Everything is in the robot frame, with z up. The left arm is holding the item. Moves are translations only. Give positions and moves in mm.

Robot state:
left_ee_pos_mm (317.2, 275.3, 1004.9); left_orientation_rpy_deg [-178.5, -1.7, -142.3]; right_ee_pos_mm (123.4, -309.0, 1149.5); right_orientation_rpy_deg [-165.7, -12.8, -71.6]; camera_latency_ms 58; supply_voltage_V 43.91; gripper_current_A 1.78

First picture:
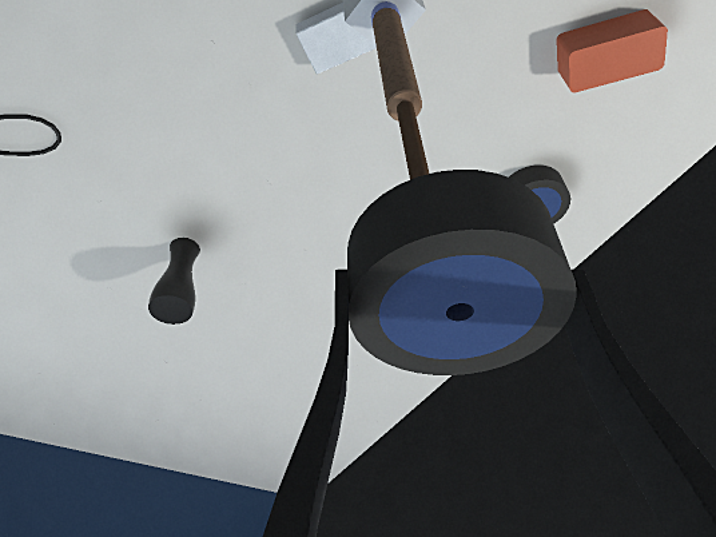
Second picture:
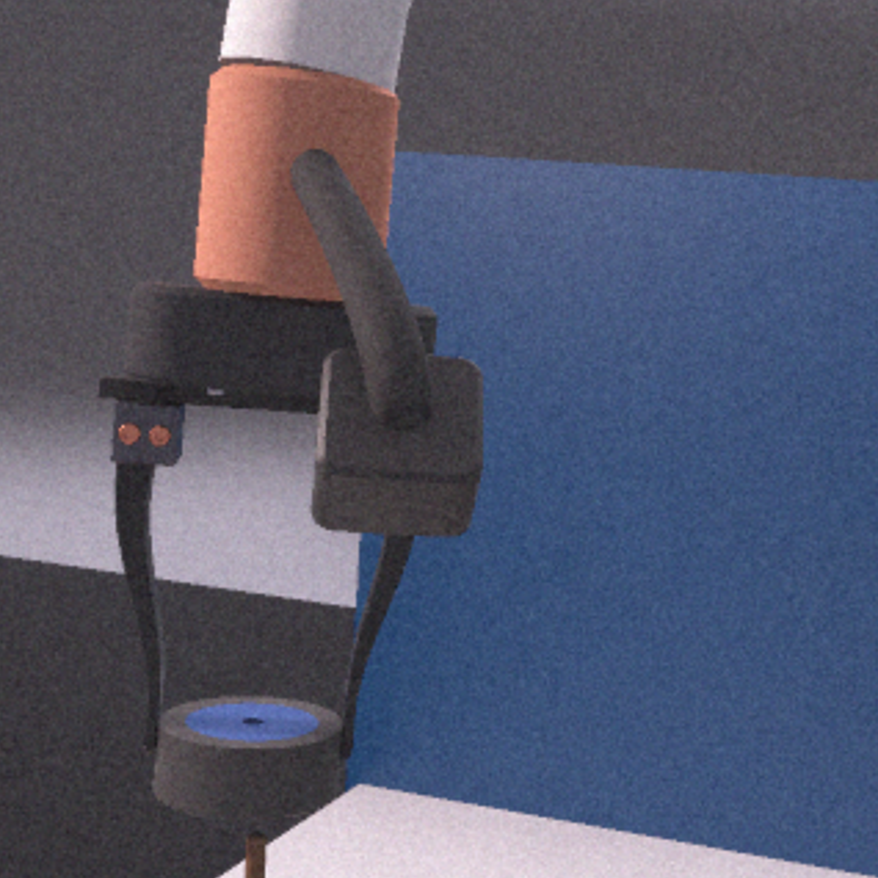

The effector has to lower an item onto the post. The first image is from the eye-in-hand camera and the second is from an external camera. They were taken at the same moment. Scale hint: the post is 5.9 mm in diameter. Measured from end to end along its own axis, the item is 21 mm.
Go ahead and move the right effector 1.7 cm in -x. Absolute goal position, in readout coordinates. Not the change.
(106.4, -309.0, 1149.5)
